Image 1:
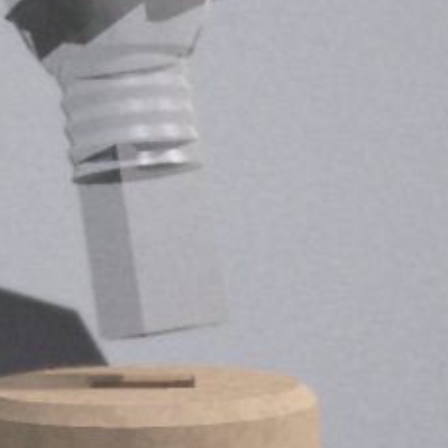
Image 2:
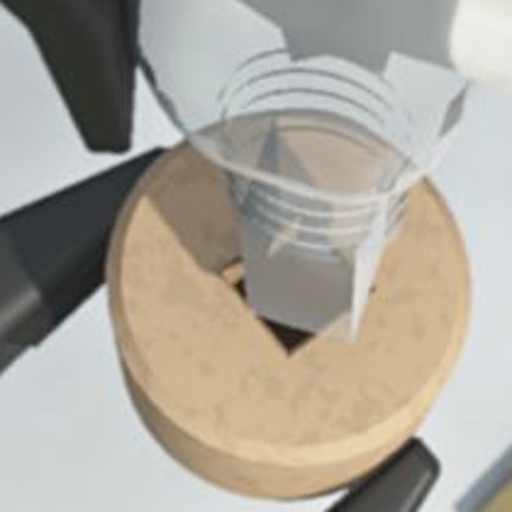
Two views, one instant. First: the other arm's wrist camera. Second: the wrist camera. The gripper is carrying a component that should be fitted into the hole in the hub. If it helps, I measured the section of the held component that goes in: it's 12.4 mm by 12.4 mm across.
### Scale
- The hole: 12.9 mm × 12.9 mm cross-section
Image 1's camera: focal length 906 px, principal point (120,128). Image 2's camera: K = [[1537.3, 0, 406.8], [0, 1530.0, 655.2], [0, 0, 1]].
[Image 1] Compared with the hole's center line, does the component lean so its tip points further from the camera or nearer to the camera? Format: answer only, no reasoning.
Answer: Nearer
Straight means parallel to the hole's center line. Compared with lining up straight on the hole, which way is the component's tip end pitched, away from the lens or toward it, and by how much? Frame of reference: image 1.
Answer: Toward the lens, 2°
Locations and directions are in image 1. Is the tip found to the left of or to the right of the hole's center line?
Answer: Right
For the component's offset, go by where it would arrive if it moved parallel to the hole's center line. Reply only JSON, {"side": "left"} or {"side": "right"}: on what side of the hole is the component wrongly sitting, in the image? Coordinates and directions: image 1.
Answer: {"side": "right"}
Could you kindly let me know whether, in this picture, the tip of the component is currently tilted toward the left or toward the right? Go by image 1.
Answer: The tip is tilted toward the right.
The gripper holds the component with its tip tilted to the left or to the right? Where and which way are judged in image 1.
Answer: The tip is tilted to the right.
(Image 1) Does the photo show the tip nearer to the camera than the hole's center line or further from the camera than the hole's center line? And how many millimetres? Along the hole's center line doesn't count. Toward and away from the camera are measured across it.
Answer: 0.3 mm nearer
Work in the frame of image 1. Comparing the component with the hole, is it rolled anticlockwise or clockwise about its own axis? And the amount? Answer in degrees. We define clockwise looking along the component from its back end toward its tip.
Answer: 32° anticlockwise
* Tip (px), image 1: (163,332)
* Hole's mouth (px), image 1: (139,381)
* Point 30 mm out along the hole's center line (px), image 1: (134,150)
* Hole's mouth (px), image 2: (295,277)
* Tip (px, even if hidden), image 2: (315,283)
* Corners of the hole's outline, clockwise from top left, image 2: (219,268), (301,204), (370,286), (288,351)
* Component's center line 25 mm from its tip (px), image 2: (316,175)
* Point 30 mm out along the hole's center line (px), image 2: (311,182)
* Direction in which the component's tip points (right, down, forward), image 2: [-0.06, 0.20, 0.98]
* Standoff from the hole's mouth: 6.2 mm
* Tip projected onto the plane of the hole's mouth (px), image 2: (312,299)
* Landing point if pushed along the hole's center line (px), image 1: (165,381)
